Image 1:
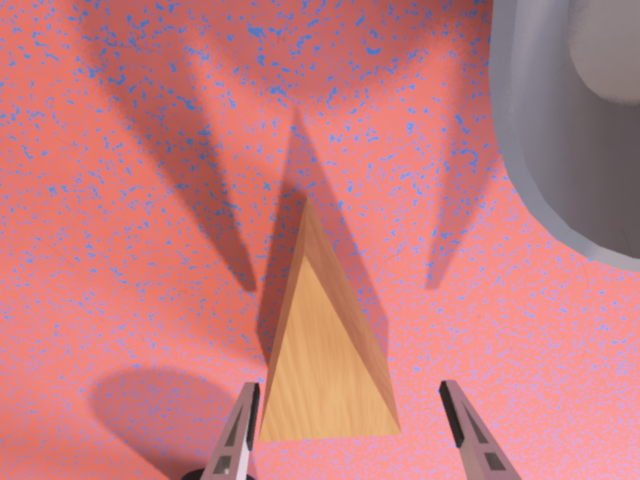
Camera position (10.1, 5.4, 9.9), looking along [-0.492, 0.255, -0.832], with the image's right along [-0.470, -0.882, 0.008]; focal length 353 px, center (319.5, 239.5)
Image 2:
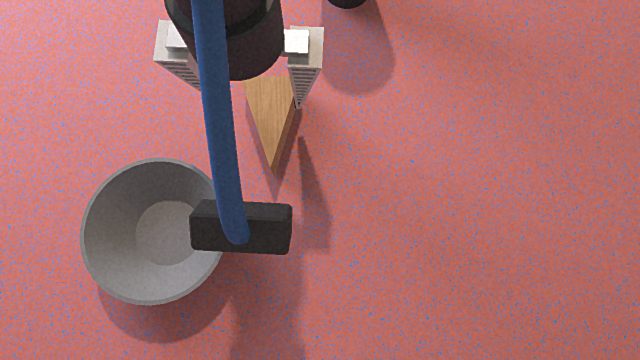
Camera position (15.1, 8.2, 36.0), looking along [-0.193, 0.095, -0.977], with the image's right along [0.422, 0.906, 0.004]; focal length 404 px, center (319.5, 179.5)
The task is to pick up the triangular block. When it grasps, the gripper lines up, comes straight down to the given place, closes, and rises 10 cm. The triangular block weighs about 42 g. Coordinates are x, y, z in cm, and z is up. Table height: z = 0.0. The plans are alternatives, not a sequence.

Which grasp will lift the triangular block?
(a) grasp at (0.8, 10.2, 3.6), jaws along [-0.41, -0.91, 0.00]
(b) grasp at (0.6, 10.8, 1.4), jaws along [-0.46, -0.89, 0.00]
(b)

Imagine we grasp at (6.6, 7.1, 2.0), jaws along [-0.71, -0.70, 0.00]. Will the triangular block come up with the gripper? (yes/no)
no

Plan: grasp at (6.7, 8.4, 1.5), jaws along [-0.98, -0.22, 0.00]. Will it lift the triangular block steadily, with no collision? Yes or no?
No

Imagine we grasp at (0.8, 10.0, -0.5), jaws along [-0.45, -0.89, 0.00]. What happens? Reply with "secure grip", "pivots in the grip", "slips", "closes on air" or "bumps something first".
bumps something first

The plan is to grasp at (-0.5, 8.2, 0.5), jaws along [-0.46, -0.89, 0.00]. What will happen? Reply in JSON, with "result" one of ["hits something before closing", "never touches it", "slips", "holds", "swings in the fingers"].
{"result": "hits something before closing"}

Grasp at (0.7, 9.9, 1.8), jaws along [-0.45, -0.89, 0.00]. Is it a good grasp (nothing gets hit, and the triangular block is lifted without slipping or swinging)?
Yes
